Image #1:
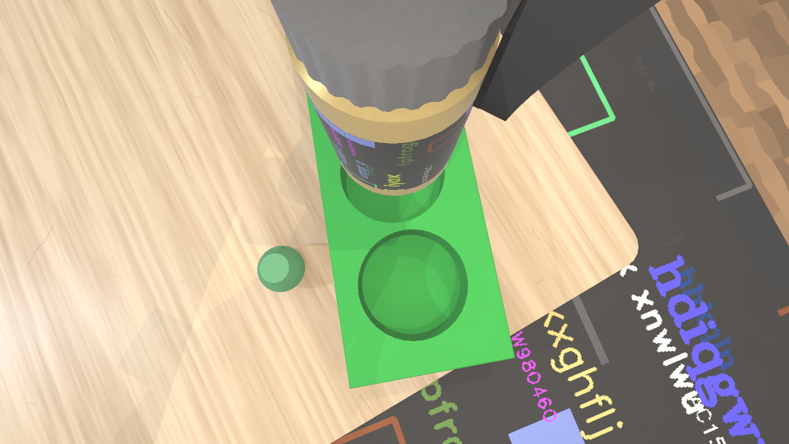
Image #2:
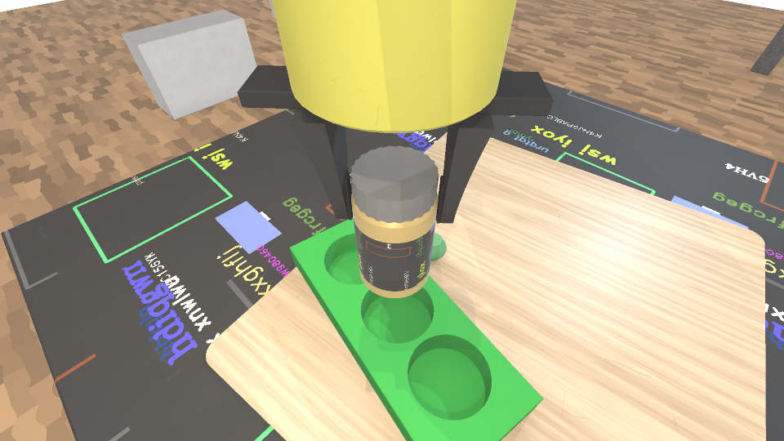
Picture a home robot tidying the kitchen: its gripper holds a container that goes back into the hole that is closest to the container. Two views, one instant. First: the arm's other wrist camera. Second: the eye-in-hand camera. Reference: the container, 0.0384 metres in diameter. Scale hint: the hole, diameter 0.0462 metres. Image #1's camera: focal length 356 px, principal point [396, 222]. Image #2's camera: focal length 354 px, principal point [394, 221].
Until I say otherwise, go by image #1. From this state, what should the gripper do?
It's lined up and straight, so slide it straight in.
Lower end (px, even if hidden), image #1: [394, 140]
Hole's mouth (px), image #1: [392, 171]
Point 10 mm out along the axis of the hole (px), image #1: [392, 164]
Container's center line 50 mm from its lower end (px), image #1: [392, 39]
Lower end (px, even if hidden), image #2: [394, 269]
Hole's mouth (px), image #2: [397, 308]
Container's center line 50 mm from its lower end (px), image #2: [394, 204]
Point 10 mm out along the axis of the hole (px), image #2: [397, 299]
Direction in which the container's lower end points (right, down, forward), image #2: [0.00, 0.69, 0.72]
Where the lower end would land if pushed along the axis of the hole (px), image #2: [394, 306]
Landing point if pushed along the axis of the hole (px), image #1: [394, 175]
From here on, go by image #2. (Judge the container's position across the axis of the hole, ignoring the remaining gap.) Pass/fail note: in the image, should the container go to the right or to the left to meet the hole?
To the right
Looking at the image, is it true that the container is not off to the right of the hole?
Yes
